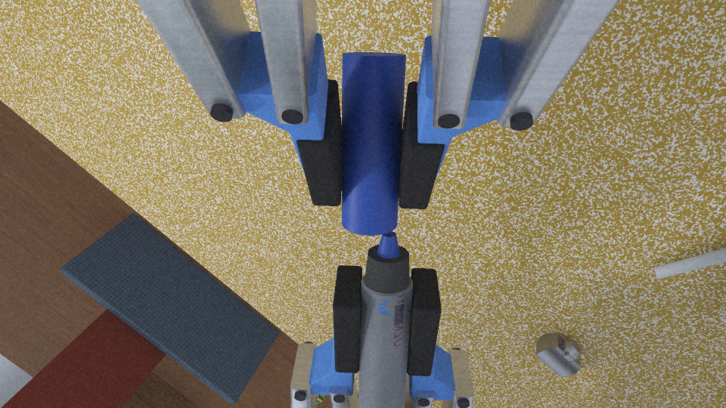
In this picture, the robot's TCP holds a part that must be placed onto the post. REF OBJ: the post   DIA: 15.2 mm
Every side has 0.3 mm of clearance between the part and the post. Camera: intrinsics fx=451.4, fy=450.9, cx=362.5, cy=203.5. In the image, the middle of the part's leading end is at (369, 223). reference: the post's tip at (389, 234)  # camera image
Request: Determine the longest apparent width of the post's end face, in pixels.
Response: 14 px
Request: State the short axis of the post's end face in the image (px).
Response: 6 px
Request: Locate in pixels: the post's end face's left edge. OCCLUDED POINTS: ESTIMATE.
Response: (382, 233)
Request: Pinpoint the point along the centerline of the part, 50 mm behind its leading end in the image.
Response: (373, 62)
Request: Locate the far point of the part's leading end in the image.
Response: (370, 213)
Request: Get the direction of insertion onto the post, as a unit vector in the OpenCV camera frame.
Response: [-0.02, 0.93, 0.37]
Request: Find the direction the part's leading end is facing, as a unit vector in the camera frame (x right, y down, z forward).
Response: [-0.02, 0.93, 0.37]
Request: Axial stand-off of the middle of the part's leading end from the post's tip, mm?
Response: 3.4 mm
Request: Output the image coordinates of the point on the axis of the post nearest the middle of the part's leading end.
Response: (389, 224)
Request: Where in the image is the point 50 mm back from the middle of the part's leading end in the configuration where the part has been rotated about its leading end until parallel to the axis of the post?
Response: (374, 62)
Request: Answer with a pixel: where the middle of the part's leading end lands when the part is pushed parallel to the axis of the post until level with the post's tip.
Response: (369, 233)
